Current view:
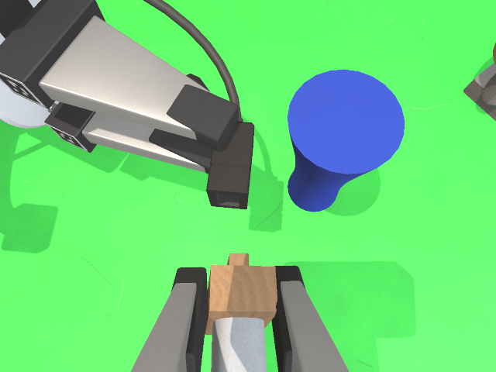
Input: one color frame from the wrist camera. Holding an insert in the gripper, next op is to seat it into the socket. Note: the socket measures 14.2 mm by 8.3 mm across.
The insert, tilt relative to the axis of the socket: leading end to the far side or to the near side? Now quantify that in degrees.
14 degrees to the far side
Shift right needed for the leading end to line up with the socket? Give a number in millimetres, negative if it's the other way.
-5.7
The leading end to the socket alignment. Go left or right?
Left
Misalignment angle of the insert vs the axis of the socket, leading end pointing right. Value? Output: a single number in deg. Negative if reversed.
-6
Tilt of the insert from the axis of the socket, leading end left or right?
Left
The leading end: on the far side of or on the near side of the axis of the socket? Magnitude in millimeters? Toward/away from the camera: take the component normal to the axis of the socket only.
3.2 mm to the near side
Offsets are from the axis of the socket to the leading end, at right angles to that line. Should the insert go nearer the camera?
No
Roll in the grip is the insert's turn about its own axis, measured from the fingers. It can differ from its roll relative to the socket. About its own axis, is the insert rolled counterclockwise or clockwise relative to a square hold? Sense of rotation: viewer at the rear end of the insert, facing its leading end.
Clockwise
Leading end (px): [237, 259]
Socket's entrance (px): [227, 200]
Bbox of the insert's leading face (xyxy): [226, 252, 248, 266]
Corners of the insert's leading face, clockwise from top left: [229, 252], [248, 253], [243, 266], [226, 265]
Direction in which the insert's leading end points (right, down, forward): [-0.02, -0.84, 0.55]
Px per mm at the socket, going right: 2.7
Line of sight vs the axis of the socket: 73 degrees
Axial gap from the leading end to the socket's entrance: 22.0 mm
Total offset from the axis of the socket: 6.5 mm
